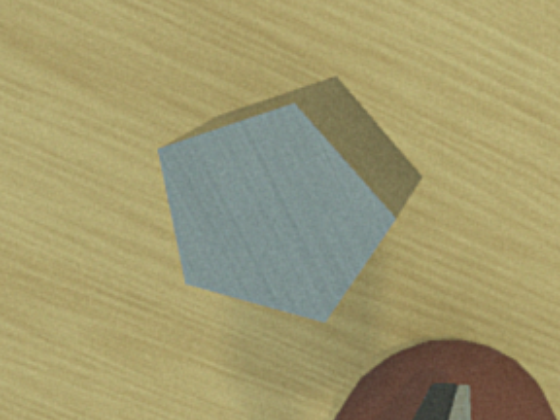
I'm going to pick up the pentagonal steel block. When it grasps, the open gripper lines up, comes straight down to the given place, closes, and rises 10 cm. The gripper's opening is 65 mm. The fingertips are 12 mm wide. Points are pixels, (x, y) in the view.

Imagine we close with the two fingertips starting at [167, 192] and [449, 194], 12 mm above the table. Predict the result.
It's held firmly, and lifts cleanly.
